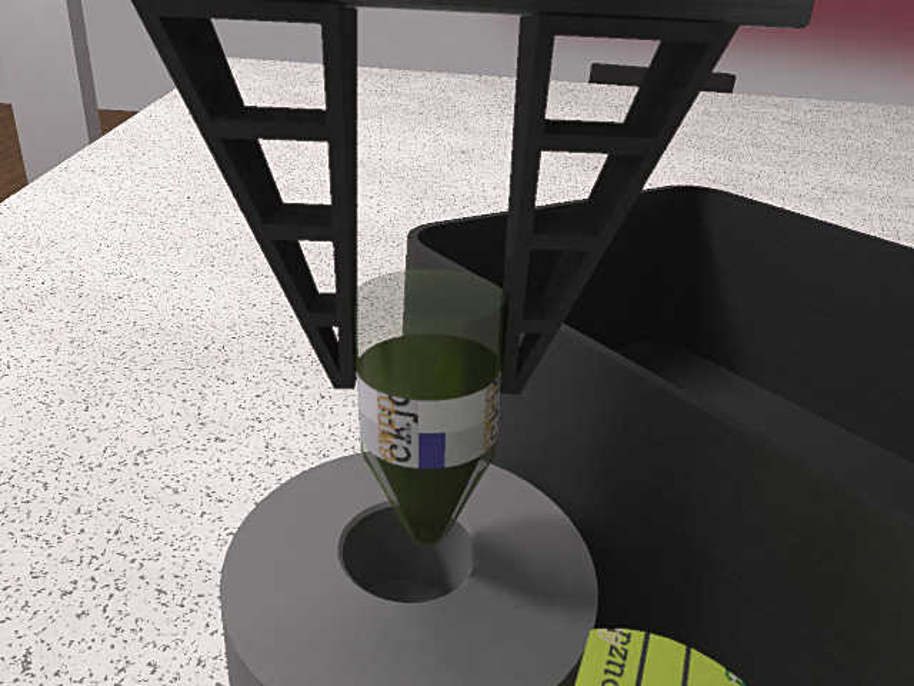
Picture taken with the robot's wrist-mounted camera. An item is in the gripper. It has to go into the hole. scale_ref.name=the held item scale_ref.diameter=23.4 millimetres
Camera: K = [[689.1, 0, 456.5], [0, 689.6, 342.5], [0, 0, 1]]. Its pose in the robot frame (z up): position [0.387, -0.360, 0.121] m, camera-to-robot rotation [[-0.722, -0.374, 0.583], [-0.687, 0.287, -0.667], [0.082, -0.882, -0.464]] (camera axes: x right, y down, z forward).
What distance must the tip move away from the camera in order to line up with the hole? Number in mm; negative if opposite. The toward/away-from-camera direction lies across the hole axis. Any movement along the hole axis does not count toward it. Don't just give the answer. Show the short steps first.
Tip at (428, 537), hole at (409, 546)
Gap along the axis ≈ 3.0 mm
Pushed straight in, it lands at (427, 550)
Its miss has a component of 2.3 px toward the camera
Scale that way ≈ 3.9 px/mm
Offset = 2.3 / 3.9 = 0.6 mm
Final answer: 0.6
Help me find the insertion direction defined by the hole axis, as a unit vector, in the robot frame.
[0.00, 0.00, -1.00]
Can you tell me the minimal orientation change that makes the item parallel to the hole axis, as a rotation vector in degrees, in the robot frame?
[1, -4, 0]
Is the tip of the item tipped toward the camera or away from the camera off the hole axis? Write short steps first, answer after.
If it were straight, the item would be seen about 46° from end-on
It's seen about 48° from end-on
Its upper end leans 48 - 46 = 2° away from the camera, so its tip points toward the camera
Final answer: Toward
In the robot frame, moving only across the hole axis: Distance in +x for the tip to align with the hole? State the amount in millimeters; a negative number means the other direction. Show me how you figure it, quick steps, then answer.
Move right ≈ -3.4 mm, along [-0.73, -0.69, 0.00]
Move away from the camera ≈ 0.6 mm, along [0.69, -0.73, 0.00]
x: -3.4 × -0.73 + 0.6 × 0.69 = 2.9 mm
Final answer: 2.9
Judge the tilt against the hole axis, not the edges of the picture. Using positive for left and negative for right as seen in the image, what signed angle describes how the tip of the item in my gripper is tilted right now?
-4°
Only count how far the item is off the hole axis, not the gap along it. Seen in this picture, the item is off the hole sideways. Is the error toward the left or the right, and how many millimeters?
Toward the right, 3.4 mm
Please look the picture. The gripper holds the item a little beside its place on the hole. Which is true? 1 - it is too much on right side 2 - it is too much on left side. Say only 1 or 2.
1
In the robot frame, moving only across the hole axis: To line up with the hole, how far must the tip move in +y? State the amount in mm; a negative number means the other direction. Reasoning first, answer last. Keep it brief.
Move right ≈ -3.4 mm, along [-0.73, -0.69, 0.00]
Move away from the camera ≈ 0.6 mm, along [0.69, -0.73, 0.00]
y: -3.4 × -0.69 + 0.6 × -0.73 = 1.9 mm
Final answer: 1.9
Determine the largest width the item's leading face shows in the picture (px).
31
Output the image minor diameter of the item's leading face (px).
22
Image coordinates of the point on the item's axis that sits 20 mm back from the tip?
(428, 447)
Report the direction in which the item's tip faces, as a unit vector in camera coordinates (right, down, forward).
[-0.02, 0.90, 0.44]
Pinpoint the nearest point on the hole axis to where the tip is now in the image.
(410, 534)
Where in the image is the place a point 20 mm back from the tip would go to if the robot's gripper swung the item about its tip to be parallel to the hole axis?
(435, 450)
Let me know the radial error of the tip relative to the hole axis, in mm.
3.5
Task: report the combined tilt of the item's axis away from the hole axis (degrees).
4
